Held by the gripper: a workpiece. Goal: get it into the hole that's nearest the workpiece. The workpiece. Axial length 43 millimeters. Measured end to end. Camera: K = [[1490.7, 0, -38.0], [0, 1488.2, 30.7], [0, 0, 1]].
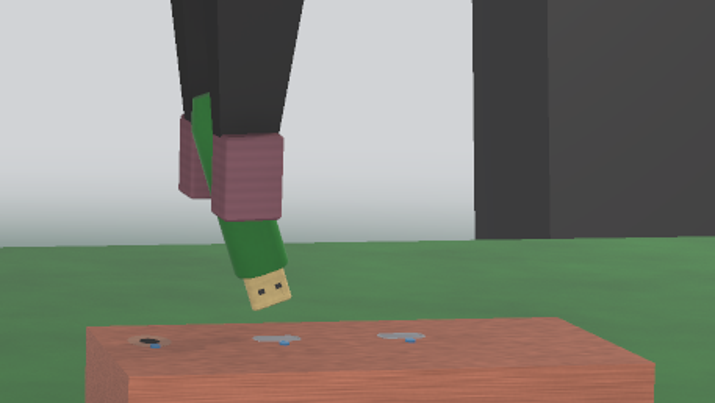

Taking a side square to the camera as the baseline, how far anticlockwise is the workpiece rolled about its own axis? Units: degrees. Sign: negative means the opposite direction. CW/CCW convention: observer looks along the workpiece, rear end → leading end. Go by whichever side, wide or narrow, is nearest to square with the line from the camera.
18.7
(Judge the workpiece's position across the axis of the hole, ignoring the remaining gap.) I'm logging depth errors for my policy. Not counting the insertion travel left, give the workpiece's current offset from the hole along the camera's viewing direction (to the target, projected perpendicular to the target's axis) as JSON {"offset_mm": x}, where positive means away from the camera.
{"offset_mm": 3.8}
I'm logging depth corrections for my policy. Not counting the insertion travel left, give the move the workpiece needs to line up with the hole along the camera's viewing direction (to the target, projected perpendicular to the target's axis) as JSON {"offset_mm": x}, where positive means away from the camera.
{"offset_mm": -3.8}
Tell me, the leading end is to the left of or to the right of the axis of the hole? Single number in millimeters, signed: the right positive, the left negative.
-1.1
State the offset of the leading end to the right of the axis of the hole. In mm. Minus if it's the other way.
-1.1
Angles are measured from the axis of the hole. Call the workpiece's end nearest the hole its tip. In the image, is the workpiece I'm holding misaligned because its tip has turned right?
Yes
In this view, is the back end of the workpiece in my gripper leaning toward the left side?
Yes
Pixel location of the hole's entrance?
[276, 338]
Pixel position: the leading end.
[272, 303]
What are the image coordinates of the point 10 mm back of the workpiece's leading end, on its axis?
[257, 255]
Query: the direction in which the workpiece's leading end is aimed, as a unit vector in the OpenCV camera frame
[0.29, 0.96, 0.04]
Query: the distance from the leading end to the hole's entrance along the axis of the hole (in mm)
5.8
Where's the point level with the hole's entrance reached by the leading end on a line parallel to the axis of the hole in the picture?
[271, 333]
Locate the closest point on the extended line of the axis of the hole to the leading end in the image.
[277, 308]
